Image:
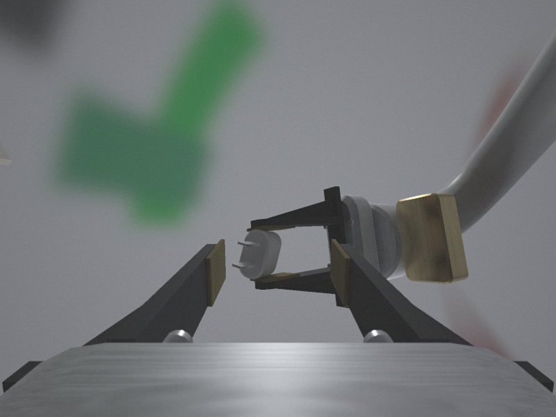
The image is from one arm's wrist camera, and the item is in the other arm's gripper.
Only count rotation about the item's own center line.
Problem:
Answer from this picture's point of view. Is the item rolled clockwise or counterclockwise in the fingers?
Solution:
clockwise
